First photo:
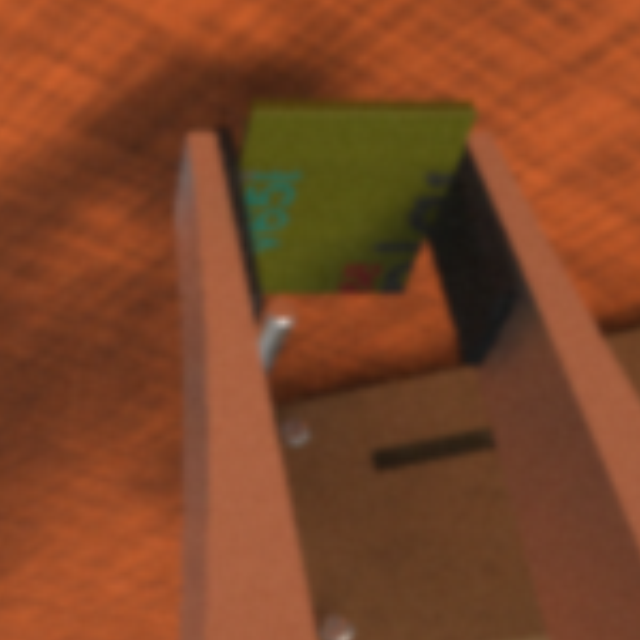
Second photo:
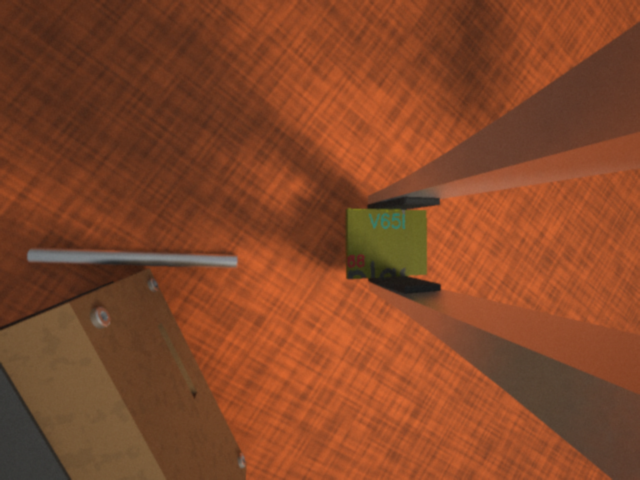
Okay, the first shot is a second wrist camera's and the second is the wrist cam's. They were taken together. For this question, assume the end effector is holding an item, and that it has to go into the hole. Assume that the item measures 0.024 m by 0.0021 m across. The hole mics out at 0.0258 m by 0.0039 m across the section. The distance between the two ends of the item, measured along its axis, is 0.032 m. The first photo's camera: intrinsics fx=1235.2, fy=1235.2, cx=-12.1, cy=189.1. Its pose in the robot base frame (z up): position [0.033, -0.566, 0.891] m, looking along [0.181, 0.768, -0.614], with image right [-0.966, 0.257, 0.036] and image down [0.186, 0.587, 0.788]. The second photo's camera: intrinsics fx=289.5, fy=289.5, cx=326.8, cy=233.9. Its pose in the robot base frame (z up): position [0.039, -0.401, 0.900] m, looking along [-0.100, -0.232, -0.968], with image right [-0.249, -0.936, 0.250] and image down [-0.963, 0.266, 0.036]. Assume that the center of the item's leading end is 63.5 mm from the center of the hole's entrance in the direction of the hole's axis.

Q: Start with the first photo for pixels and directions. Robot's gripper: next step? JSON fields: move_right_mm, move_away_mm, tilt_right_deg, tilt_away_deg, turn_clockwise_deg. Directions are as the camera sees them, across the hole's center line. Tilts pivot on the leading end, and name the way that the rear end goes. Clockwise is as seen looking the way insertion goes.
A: {"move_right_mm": 12.3, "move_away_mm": 2.9, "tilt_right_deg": -23, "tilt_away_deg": -3, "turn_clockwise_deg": -1}
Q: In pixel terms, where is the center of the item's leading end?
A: [306, 287]
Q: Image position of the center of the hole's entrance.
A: [452, 445]
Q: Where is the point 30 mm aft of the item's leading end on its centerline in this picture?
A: [359, 119]
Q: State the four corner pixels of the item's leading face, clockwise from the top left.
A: [210, 281], [399, 281], [403, 294], [212, 294]
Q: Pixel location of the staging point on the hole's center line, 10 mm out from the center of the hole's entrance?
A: [445, 419]
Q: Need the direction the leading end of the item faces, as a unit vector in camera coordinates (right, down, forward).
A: [0.00, 0.67, 0.75]
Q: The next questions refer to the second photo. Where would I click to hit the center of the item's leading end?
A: [346, 244]
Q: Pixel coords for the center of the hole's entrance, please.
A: [178, 360]
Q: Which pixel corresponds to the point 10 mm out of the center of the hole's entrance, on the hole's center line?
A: [209, 345]
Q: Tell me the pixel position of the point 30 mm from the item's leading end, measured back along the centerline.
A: [421, 242]
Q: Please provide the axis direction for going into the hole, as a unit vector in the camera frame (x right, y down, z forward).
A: [-0.89, 0.39, -0.22]
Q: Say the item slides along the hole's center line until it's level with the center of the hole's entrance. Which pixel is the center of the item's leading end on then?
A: [156, 330]
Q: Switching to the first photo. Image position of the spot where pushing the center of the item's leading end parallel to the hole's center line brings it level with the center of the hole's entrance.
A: [381, 480]
